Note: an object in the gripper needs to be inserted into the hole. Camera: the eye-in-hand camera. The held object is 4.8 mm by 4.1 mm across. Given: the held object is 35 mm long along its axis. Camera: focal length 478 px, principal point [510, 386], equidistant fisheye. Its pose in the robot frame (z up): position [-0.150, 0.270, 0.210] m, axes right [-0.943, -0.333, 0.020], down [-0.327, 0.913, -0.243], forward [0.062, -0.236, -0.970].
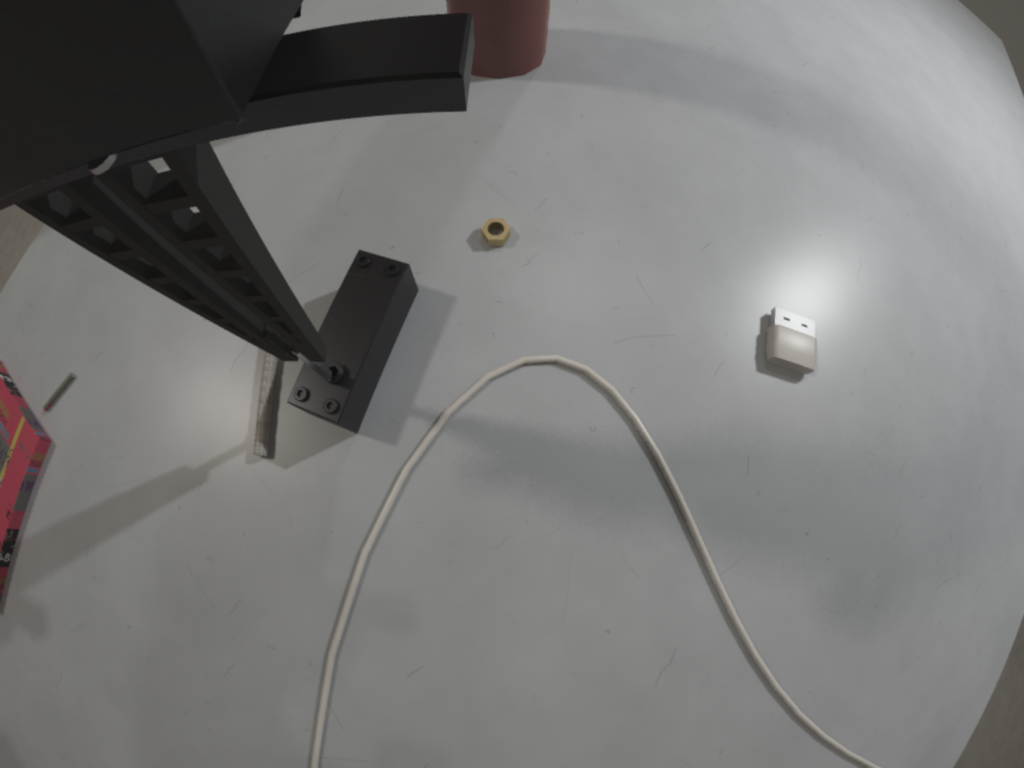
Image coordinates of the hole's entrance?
[332, 371]

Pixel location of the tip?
[327, 374]

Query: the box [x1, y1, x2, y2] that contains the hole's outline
[326, 365, 338, 377]

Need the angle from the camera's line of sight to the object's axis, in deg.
22

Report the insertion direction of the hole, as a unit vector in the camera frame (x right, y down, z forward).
[-0.02, 0.24, 0.97]

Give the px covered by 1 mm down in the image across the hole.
2.4

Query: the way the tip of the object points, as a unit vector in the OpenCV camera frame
[-0.08, 0.22, 0.97]

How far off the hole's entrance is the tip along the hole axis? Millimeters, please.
3 mm

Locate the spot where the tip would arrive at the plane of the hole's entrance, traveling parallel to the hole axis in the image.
[329, 376]

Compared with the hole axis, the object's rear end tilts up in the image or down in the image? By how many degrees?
1 degree down

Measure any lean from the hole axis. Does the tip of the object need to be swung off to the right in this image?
Yes.

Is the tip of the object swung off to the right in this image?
No.

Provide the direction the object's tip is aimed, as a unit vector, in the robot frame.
[0.06, 0.00, -1.00]

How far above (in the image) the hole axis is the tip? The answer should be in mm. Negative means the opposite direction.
-2

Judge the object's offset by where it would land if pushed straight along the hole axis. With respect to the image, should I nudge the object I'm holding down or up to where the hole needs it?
up

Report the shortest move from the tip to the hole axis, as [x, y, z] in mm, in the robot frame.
[-0.2, -2.3, 0.0]

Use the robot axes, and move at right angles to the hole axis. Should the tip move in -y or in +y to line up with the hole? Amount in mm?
2 mm -y

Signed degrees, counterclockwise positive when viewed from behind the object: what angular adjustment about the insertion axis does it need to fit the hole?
-18

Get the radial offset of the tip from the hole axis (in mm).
2
